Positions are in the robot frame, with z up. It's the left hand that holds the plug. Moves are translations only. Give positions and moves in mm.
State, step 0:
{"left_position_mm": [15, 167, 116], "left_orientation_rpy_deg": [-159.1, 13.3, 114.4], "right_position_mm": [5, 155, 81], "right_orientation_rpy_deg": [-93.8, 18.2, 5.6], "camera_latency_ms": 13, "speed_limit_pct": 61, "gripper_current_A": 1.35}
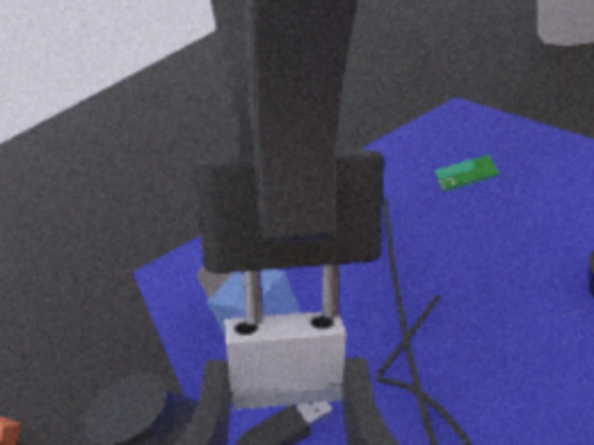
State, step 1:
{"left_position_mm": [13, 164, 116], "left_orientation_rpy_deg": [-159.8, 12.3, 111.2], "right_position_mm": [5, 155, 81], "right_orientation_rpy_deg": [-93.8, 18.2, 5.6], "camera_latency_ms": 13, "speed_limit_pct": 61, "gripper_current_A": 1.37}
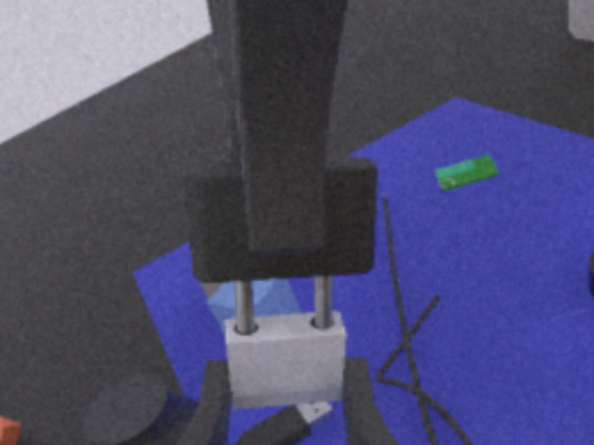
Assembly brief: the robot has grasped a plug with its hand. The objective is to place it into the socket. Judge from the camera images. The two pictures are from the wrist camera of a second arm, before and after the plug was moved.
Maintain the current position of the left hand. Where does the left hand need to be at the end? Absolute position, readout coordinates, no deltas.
[13, 164, 116]

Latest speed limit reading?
61%

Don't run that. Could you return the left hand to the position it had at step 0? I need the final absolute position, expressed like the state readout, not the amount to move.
[15, 167, 116]
